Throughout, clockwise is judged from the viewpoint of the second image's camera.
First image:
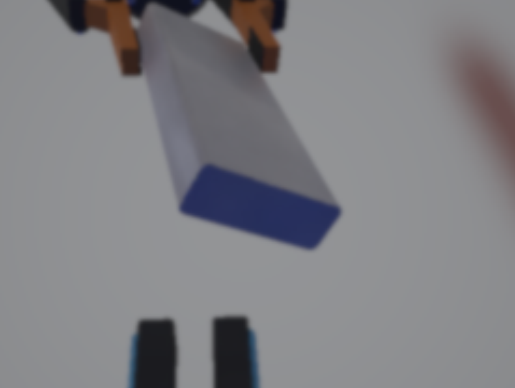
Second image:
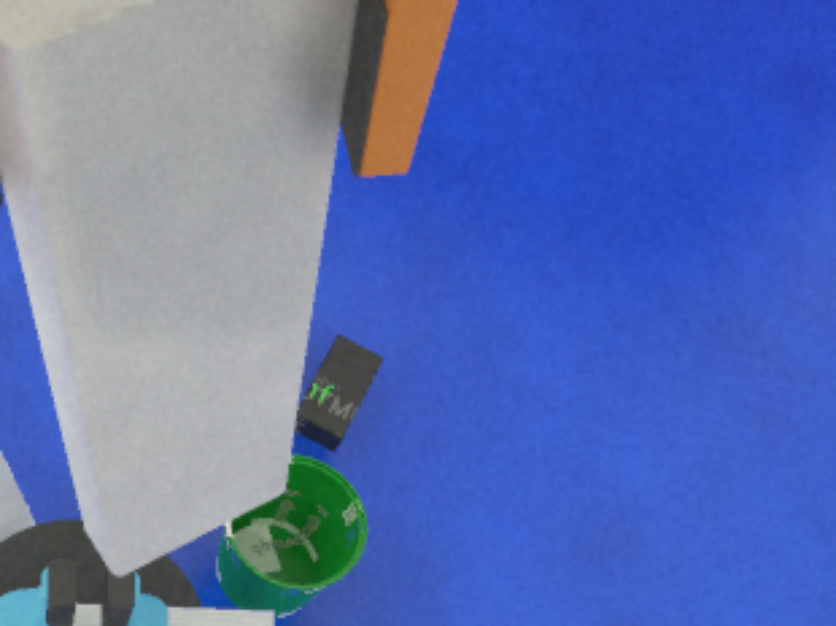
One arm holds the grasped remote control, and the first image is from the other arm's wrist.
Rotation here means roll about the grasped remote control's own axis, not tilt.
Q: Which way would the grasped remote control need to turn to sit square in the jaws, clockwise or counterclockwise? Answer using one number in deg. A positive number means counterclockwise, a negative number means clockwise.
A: -24
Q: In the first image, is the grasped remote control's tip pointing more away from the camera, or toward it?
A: toward
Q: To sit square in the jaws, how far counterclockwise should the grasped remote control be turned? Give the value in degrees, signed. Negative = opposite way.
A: -24
